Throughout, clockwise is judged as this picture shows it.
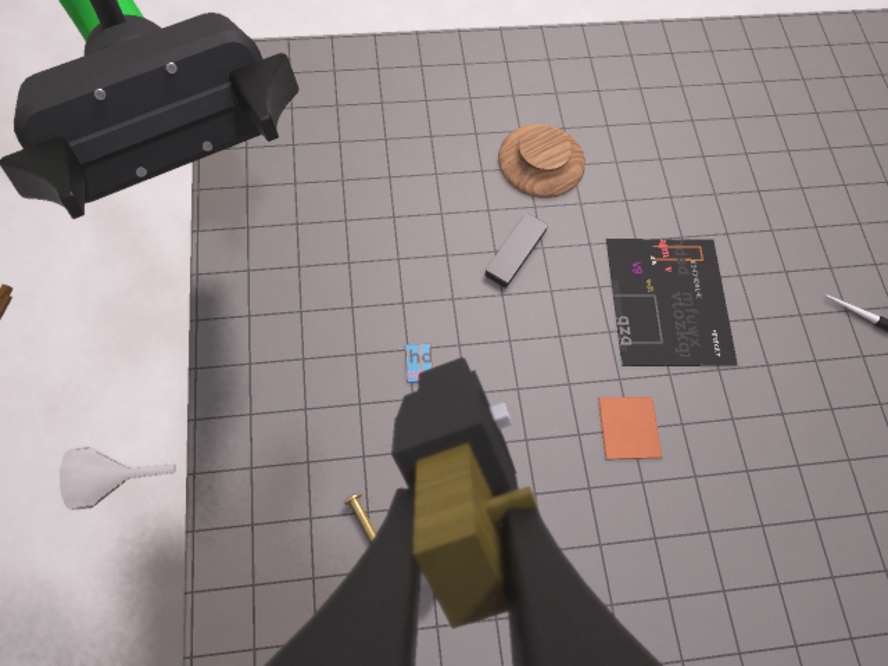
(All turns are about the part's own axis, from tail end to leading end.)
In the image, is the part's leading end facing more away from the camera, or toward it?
Away
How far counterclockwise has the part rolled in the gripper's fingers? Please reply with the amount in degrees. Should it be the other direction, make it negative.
+22
